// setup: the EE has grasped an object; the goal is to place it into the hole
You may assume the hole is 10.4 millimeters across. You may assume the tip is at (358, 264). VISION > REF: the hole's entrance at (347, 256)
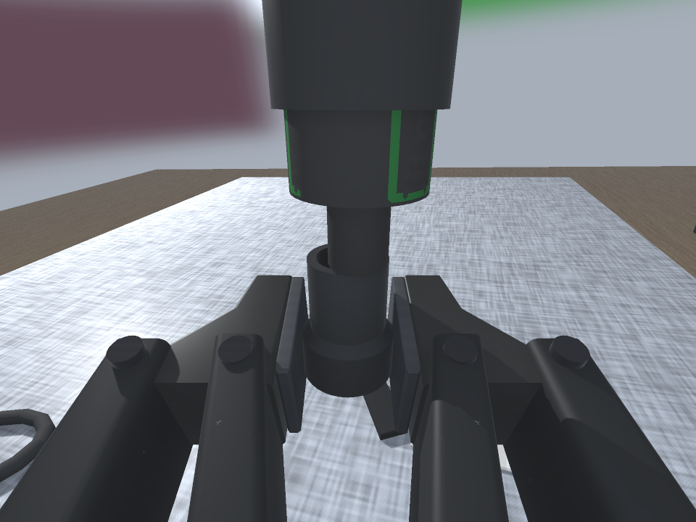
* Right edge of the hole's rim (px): (380, 256)
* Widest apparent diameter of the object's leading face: 57 px
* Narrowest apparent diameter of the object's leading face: 24 px
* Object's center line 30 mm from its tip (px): (361, 34)
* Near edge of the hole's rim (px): (347, 270)
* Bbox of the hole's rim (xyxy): [315, 244, 380, 270]
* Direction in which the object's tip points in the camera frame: [0.00, 0.91, 0.41]
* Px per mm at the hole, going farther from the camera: 2.5
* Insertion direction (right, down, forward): [0.00, 0.91, 0.41]
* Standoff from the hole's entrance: 0 mm
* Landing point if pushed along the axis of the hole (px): (358, 265)
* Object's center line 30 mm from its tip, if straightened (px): (361, 34)
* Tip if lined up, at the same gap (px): (347, 255)
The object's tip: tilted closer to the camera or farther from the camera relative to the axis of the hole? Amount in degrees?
0.0°
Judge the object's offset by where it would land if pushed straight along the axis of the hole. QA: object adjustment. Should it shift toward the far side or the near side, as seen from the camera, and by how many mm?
Far side, 3 mm
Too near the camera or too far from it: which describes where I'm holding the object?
Too near the camera.
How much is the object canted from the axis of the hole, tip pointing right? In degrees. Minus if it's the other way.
0.0
